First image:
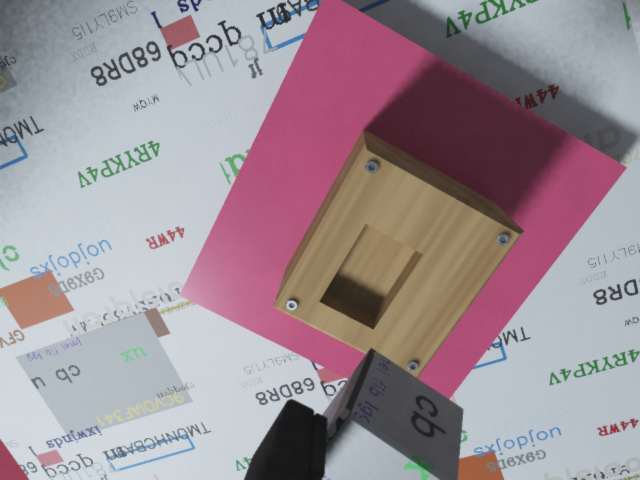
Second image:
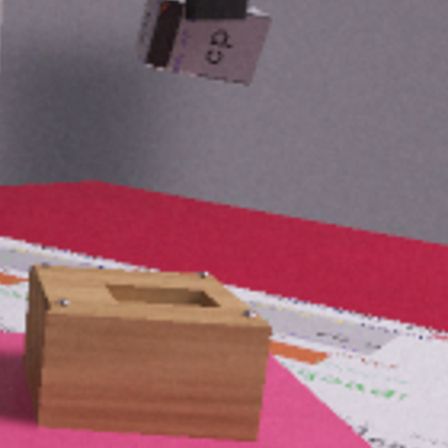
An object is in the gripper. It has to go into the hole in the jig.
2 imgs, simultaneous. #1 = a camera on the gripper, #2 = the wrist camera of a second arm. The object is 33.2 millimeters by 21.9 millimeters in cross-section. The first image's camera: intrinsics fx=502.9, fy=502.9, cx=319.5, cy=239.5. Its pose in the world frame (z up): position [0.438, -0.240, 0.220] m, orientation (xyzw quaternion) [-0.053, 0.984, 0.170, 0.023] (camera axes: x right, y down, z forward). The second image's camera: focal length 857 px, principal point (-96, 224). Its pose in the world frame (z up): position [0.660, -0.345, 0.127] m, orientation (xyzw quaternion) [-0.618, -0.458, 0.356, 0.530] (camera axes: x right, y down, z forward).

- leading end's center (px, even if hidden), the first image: (376, 426)
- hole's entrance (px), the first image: (369, 278)
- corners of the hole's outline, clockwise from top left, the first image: (365, 223), (423, 254), (373, 329), (318, 301)
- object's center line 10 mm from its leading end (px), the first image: (365, 458)
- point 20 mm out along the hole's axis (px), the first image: (371, 304)
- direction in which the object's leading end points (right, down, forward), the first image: [0.31, -0.32, 0.89]
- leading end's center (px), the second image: (189, 68)
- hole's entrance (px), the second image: (160, 295)
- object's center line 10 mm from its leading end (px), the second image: (198, 37)
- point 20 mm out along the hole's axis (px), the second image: (166, 237)
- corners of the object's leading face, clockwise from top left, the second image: (135, 53), (230, 70), (247, 84), (146, 67)
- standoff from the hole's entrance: 76 mm
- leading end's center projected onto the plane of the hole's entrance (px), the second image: (165, 295)
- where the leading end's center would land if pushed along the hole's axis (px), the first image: (367, 282)
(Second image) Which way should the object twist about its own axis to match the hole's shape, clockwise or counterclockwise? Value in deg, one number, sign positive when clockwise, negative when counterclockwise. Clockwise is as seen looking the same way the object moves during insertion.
0
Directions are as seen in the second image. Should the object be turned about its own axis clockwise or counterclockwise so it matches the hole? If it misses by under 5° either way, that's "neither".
neither
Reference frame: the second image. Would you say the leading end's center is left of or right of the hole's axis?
right
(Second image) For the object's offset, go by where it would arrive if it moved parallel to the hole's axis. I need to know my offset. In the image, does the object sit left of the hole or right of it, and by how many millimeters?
Right of it, 2 mm
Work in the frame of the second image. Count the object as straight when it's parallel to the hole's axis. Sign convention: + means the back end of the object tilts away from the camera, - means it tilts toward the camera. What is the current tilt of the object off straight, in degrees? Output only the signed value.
-10
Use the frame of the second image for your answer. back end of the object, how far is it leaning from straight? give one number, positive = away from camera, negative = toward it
-10°
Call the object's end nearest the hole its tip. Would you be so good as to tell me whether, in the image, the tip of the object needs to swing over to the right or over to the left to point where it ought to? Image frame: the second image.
It needs to swing 10° over to the right.
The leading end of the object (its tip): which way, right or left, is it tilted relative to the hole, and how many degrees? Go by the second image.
Left, 10°
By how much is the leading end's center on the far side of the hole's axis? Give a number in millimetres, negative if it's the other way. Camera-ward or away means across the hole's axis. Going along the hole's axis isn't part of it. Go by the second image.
1
